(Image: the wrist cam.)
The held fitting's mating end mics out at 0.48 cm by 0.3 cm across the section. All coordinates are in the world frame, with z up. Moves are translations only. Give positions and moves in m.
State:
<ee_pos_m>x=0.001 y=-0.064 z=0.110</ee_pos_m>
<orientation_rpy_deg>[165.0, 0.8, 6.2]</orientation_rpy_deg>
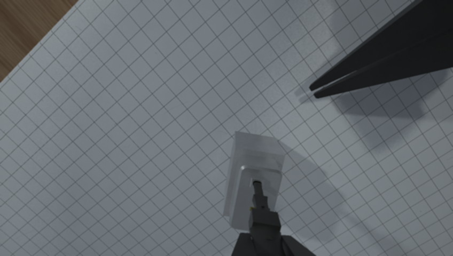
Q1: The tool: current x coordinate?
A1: 0.001 m

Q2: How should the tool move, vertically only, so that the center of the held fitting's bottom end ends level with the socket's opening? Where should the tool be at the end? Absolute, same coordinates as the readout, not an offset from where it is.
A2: x=0.001 y=-0.064 z=0.108
